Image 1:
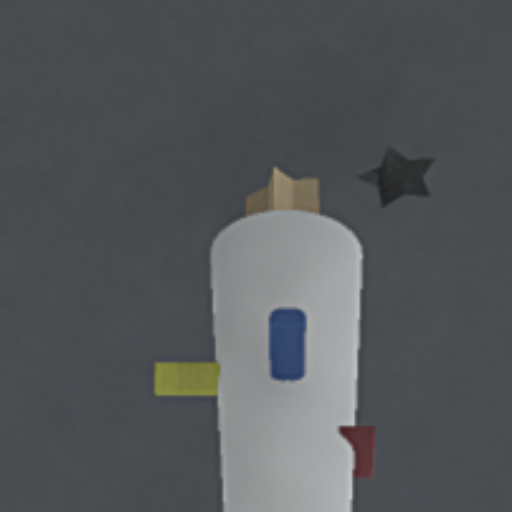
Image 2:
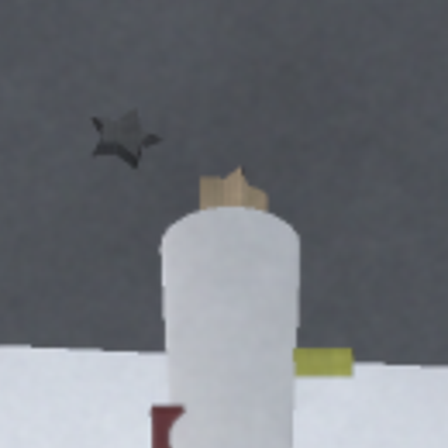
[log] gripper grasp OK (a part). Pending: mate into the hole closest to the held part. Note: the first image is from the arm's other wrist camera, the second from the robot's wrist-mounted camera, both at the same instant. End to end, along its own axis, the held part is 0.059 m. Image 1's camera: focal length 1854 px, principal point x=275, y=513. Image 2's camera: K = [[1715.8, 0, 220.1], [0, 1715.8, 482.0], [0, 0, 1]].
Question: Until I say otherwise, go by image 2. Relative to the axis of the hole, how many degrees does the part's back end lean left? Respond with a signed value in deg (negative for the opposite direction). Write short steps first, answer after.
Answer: Leading end at x=230, y=192
20 mm back along its center line: x=231, y=383
If it were straight, that would be at x=221, y=378
The difference has a component of 10.1 px right
At about 14.63 px/mm, that's 10.1 / 14.63 = 0.7 mm
Its back end leans asin(0.7 / 20) = 2° that way, so its leading end points left
Answer: -2
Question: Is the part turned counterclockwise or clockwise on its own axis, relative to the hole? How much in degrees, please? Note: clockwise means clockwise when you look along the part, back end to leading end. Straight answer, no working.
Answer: counterclockwise, 2 degrees
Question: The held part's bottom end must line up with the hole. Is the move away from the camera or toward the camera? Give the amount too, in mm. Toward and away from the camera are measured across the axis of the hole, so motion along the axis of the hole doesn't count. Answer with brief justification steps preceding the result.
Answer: Image 2: leading end at x=230, y=192, hole at x=123, y=138
Image 1: leading end at x=285, y=195, hole at x=398, y=177
Let g be the gap along the axis, d the offset away from image 2's camera, and s the offset to the right in image 2
s ≈ 8.5 mm
In image 2 it looks 3.0 mm out along the axis: 0.61 g + 0.79 d - 0.04 s = 3.0
In image 1 it looks 0.2 mm out along the axis: 0.66 g - 0.74 d - 0.17 s = 0.2
Solving: g = 3.9 mm, d = 1.2 mm
Answer: toward, 1.2 mm
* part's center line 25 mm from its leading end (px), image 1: x=287, y=460
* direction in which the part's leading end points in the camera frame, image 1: [0.00, -0.76, 0.65]
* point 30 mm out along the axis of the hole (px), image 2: x=91, y=421
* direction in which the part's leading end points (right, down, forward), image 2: [0.00, -0.76, 0.65]
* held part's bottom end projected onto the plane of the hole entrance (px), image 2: x=231, y=160
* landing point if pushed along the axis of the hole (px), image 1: x=283, y=159
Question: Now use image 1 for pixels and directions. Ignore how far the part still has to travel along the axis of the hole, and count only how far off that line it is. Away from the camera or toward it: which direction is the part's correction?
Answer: Away from the camera.
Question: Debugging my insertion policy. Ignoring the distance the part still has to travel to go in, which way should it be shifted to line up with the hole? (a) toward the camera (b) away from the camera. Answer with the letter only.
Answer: b
